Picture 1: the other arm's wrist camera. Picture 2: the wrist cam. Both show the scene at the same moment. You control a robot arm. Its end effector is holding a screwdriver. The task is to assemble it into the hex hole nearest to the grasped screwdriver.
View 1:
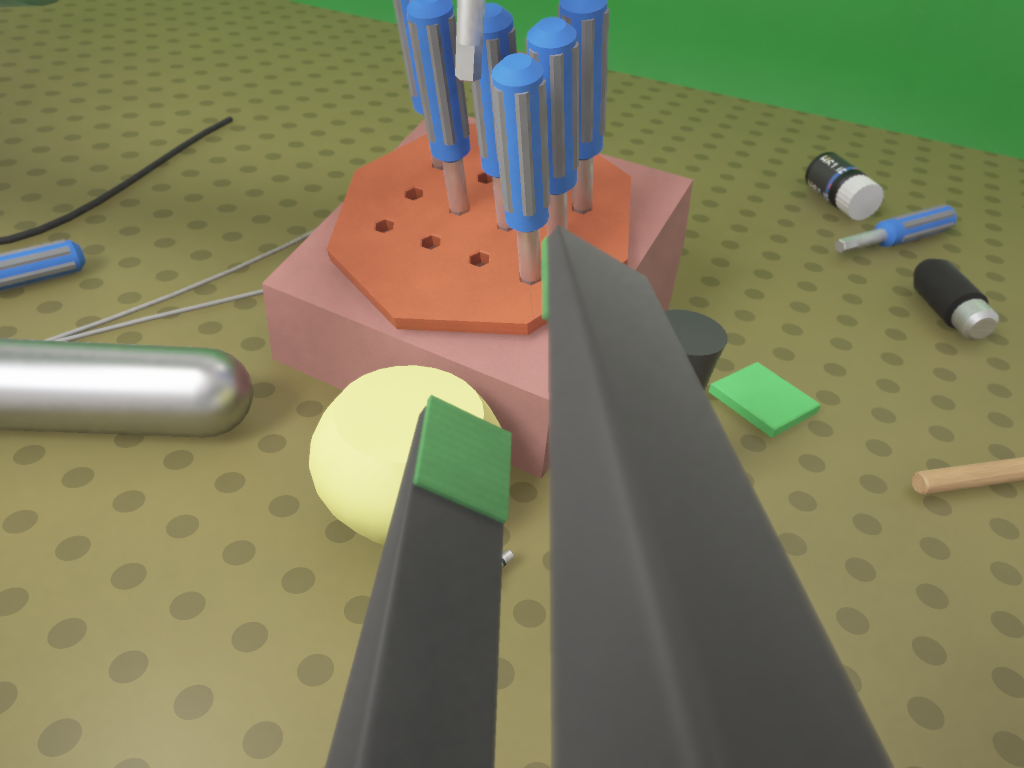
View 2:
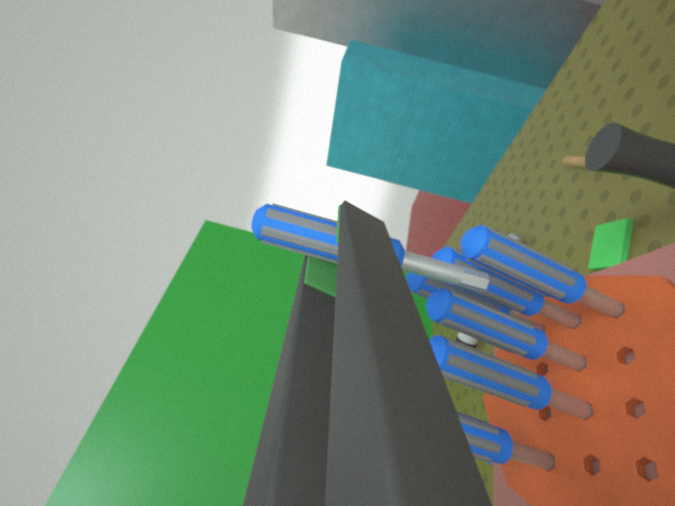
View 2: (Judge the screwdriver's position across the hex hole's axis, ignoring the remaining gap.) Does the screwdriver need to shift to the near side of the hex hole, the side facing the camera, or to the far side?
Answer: near
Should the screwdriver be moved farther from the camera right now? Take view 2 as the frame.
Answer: No
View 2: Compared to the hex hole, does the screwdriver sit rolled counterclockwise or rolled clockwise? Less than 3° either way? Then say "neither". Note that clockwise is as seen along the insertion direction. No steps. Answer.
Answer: Counterclockwise
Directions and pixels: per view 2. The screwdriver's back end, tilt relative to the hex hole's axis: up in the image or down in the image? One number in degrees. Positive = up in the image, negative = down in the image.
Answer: -9
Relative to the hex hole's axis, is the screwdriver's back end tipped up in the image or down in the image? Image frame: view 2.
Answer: Down
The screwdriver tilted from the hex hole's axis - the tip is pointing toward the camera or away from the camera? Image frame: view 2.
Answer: Toward
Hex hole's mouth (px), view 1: (479, 258)
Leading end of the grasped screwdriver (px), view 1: (467, 78)
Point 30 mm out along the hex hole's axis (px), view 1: (470, 191)
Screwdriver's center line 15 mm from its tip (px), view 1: (470, 22)
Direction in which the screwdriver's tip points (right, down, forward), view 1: [-0.08, 0.77, 0.63]
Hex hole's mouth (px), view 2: (624, 355)
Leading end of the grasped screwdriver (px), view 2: (485, 283)
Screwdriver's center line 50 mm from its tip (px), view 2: (356, 247)
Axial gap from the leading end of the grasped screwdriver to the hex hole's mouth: 71.9 mm
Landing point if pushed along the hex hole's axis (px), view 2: (622, 345)
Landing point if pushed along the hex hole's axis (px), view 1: (489, 262)
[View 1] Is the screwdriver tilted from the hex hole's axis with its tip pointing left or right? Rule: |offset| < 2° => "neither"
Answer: Left
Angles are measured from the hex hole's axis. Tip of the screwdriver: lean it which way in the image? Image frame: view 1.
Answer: Right
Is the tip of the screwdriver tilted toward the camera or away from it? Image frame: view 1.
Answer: toward
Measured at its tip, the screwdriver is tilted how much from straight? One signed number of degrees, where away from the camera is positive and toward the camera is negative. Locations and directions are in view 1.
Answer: -13°
